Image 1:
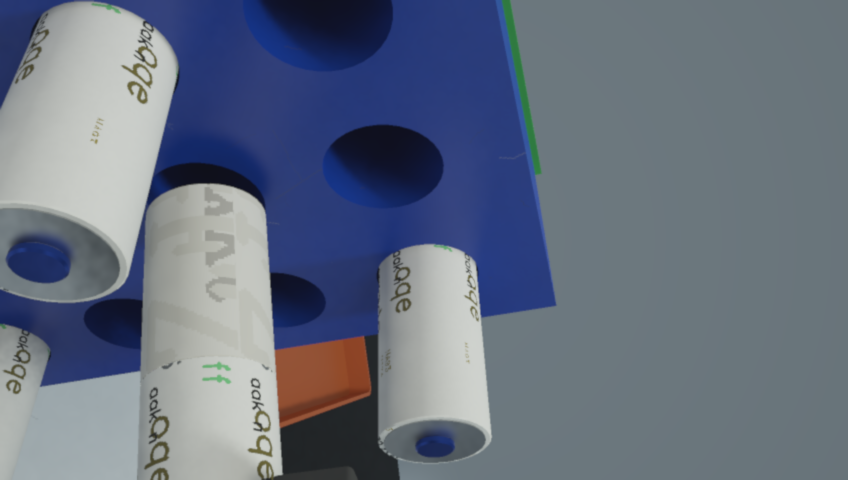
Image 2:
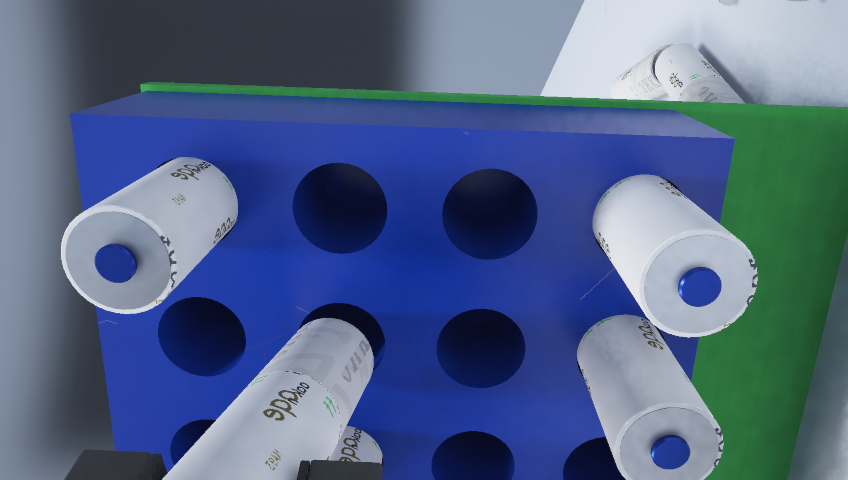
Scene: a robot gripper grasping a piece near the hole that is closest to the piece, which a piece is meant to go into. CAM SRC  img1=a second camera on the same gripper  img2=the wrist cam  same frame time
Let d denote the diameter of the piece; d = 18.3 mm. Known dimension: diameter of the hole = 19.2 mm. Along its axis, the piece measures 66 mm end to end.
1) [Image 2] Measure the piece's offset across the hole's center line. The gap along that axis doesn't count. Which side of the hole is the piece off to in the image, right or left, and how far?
Left, 1.0 mm
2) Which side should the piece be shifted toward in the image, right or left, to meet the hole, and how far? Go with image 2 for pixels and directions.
Right, 1.0 mm
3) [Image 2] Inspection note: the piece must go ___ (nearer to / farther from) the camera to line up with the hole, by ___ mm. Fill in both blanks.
Nearer to, 1.7 mm
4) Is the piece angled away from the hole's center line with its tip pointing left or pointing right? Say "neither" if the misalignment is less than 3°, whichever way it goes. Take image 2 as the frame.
right
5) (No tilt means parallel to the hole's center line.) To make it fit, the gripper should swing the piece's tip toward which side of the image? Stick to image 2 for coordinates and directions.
Left
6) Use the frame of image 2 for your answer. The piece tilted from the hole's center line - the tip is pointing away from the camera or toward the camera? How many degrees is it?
away, 5°
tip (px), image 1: (206, 217)
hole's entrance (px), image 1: (206, 203)
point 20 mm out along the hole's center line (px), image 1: (187, 304)
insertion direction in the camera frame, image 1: [-0.03, -0.79, 0.62]
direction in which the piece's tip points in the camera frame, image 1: [-0.16, -0.83, 0.53]
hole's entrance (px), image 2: (340, 343)
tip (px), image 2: (331, 358)
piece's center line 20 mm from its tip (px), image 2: (303, 399)
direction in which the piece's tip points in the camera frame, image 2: [0.12, -0.20, 0.97]
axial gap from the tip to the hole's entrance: 4.4 mm
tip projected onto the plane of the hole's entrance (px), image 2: (334, 348)
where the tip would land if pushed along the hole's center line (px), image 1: (210, 196)
